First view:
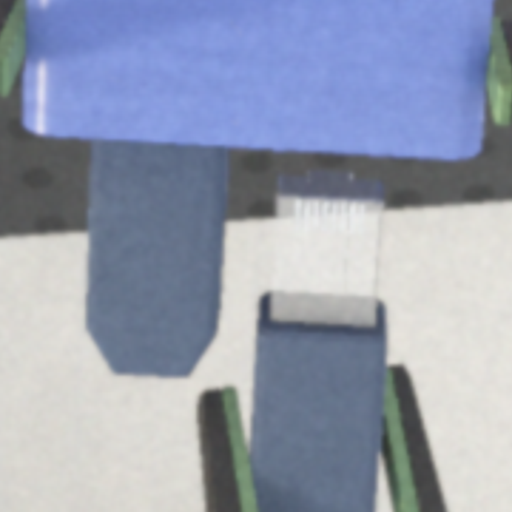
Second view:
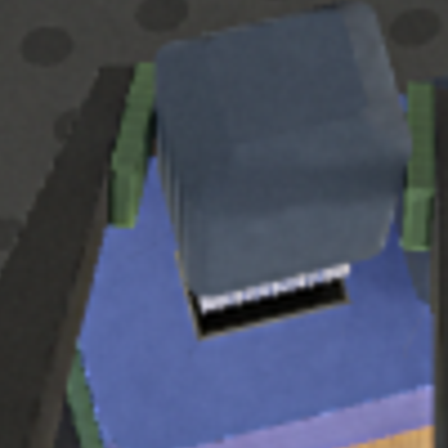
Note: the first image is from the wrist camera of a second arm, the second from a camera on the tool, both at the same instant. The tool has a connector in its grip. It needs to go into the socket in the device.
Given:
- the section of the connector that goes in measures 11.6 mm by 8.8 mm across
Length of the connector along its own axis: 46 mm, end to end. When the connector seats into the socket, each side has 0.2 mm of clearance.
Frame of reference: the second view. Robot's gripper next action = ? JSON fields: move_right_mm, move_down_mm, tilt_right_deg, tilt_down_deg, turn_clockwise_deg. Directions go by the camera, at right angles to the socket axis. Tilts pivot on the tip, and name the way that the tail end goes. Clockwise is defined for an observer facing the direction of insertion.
{"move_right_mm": 0.1, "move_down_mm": -0.1, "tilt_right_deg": 0, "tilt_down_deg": 0, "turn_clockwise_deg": 0}
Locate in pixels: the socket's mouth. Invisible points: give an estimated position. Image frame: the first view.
(334, 116)
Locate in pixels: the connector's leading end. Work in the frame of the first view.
(330, 187)
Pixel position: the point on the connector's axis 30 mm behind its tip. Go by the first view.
(314, 434)
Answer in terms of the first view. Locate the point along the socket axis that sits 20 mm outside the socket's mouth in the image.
(323, 286)
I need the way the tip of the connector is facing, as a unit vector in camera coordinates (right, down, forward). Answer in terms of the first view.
[0.06, -0.98, -0.21]
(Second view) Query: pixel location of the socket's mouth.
(262, 277)
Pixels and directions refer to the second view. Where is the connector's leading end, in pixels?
(264, 253)
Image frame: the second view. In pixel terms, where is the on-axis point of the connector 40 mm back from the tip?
(283, 102)
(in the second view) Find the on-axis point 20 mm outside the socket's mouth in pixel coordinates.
(270, 213)
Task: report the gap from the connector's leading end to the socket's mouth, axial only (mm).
8.2 mm
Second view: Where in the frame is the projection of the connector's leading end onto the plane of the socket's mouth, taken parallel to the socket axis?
(261, 277)
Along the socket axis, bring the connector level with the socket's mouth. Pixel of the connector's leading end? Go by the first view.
(335, 117)
